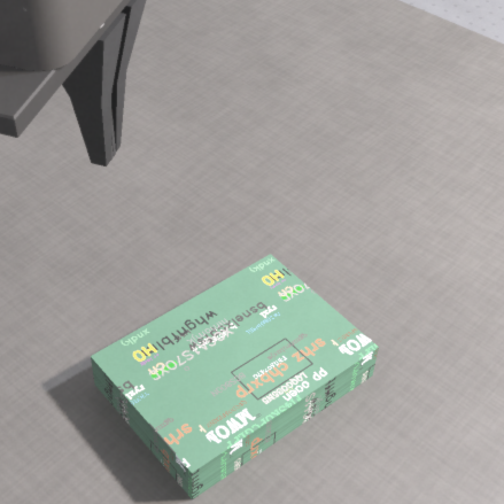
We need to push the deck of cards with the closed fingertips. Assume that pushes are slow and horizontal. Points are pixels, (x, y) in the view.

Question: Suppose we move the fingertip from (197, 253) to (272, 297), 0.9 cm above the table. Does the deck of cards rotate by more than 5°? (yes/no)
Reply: yes
